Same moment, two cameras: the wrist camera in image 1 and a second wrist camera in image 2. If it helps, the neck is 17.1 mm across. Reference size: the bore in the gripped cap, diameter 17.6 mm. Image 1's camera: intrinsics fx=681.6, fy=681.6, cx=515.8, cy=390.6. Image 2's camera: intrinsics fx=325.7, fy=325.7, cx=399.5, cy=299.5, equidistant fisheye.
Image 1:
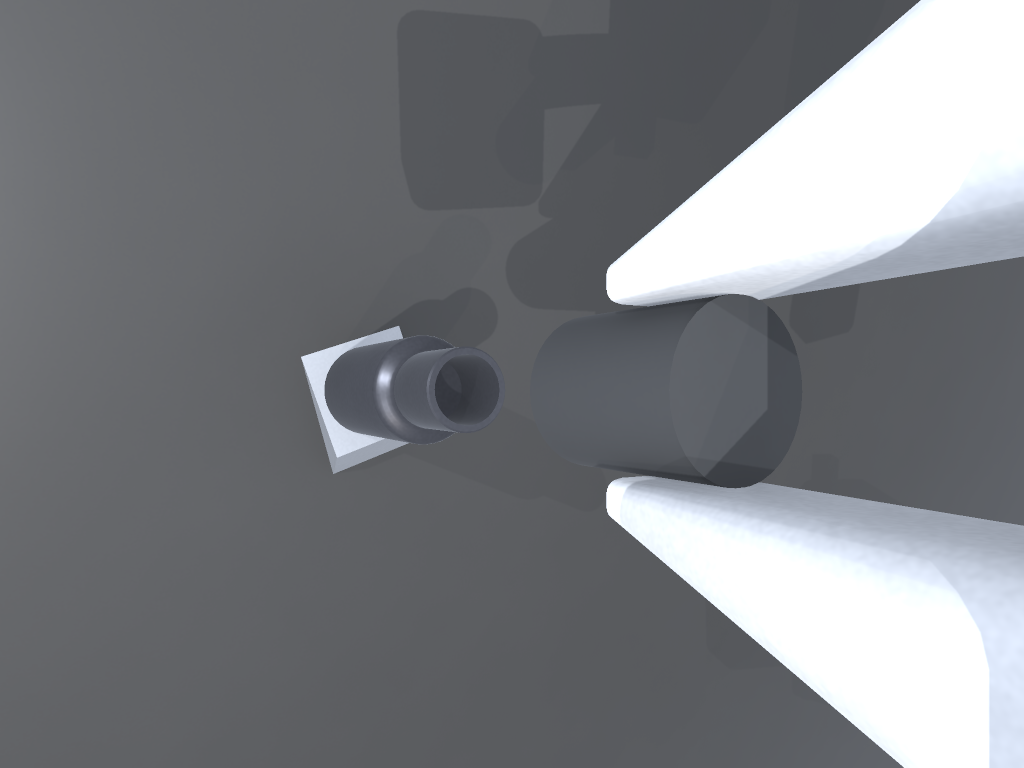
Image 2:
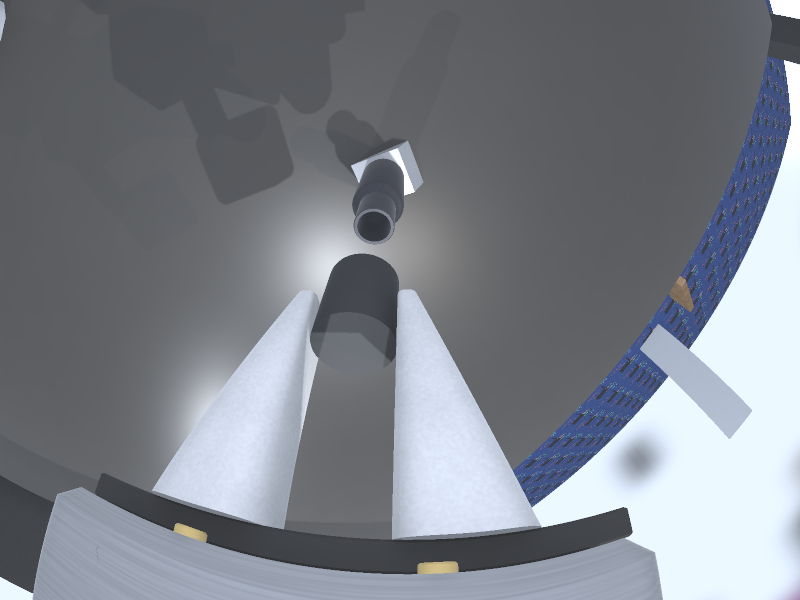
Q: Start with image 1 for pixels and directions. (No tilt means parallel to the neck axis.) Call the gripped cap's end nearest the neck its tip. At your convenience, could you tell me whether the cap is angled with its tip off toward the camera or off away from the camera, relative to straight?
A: Toward
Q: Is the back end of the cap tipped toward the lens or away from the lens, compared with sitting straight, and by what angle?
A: Away from the lens, 2°
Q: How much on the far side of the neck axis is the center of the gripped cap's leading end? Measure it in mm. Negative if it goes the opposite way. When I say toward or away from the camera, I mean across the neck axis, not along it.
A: +1
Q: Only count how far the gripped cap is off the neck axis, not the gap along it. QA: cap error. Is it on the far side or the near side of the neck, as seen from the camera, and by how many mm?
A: Far side, 1 mm
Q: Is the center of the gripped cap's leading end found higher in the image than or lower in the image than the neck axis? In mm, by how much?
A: 0 mm
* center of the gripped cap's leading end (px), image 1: [591, 391]
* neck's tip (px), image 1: [467, 389]
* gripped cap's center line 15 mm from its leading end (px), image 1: [664, 391]
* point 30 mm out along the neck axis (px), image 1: [549, 389]
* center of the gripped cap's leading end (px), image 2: [364, 283]
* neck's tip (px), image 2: [373, 226]
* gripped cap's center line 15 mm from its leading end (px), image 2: [358, 314]
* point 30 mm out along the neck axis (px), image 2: [366, 267]
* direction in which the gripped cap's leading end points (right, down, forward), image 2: [0.01, -0.61, 0.80]
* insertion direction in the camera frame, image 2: [0.01, -0.64, 0.77]
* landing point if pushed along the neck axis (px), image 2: [374, 225]
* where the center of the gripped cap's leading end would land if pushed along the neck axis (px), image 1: [471, 391]
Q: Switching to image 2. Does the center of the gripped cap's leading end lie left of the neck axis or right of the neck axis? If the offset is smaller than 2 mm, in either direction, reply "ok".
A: ok
